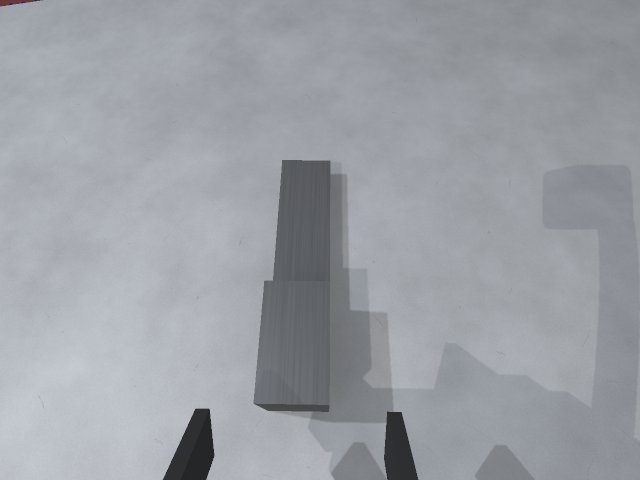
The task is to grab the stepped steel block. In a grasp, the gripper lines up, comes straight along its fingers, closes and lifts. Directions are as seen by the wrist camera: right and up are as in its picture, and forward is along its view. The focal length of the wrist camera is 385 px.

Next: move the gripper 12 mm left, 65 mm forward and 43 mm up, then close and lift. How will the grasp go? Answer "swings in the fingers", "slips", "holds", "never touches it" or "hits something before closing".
holds

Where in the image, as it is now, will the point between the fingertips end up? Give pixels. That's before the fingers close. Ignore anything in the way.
[283, 291]
